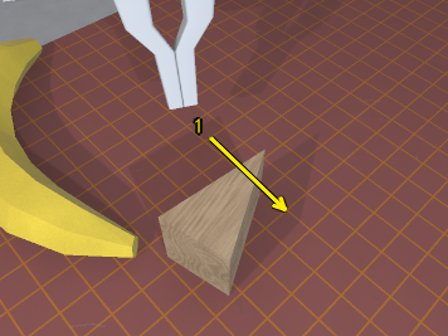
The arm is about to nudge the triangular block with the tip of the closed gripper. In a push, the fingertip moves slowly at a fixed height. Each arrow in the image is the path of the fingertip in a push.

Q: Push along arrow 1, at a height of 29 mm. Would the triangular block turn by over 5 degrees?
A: Yes
